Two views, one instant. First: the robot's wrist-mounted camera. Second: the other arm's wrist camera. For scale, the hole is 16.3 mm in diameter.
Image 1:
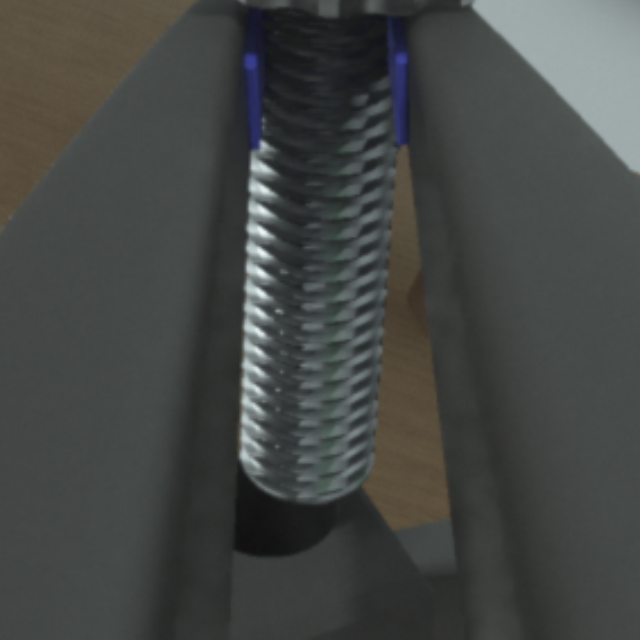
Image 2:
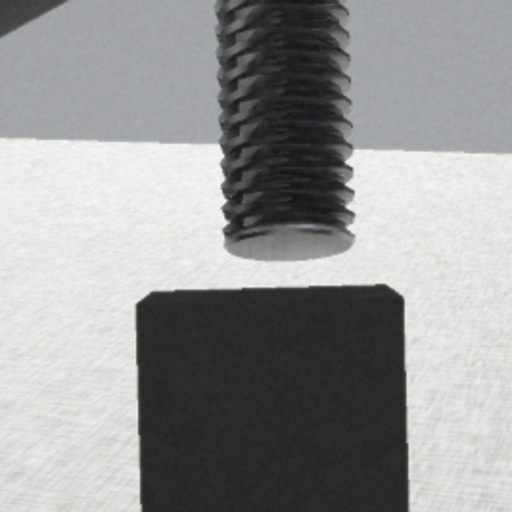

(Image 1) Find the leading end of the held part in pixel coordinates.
(306, 459)
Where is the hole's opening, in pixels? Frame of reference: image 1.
(270, 505)
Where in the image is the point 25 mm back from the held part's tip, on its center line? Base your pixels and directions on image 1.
(316, 280)
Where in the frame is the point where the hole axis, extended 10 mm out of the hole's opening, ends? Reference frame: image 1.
(271, 437)
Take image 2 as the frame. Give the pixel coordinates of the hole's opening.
(295, 305)
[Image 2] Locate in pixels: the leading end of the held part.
(289, 248)
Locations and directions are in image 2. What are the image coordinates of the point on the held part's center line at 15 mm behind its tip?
(285, 118)
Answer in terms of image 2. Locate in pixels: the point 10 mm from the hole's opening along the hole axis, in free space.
(292, 221)
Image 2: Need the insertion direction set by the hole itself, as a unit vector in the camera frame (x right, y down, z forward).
[0.03, 1.00, 0.00]
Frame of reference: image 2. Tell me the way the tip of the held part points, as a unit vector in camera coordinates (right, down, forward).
[0.03, 1.00, 0.02]
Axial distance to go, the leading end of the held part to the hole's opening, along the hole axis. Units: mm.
5.8 mm
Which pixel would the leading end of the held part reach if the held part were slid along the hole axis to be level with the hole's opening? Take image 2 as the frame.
(290, 297)
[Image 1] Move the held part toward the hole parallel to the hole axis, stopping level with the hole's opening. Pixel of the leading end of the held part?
(305, 498)
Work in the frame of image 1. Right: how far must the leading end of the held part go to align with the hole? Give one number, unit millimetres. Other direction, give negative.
-4.1
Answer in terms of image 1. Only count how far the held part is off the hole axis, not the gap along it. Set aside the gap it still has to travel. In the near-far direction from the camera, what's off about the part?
It's too far from the camera.
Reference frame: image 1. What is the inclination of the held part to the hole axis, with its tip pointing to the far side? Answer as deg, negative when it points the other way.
0
